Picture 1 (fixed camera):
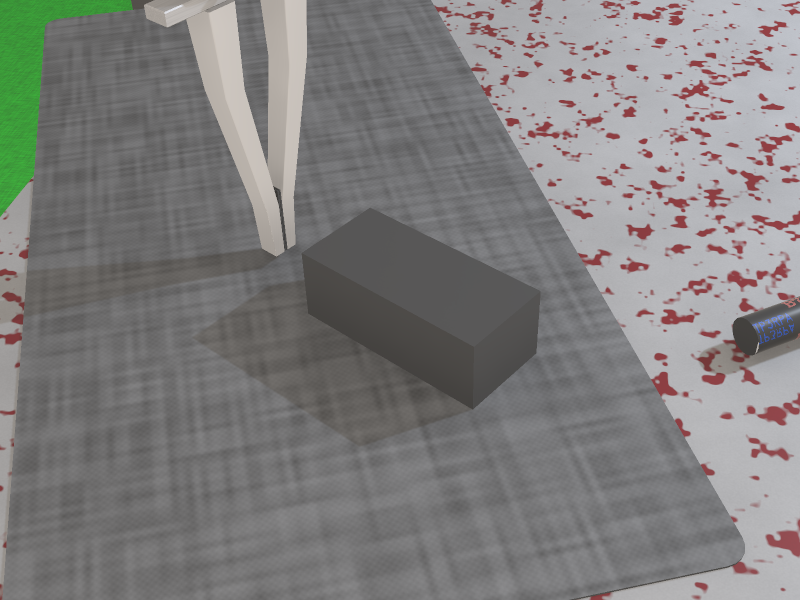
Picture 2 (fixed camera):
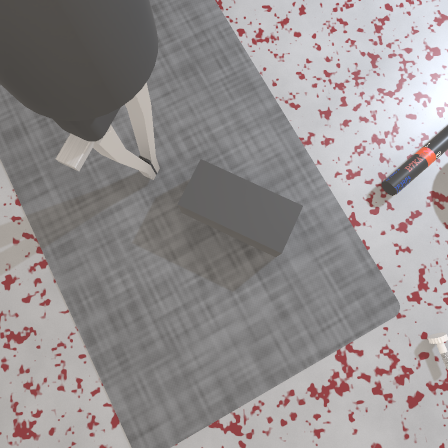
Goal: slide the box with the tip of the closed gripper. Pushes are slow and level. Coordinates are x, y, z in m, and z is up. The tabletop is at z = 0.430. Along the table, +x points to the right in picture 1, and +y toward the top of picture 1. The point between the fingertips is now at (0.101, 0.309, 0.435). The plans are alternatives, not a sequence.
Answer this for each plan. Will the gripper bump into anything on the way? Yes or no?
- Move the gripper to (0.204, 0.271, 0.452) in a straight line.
Yes
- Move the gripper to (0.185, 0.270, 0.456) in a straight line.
Yes
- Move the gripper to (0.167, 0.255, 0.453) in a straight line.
Yes
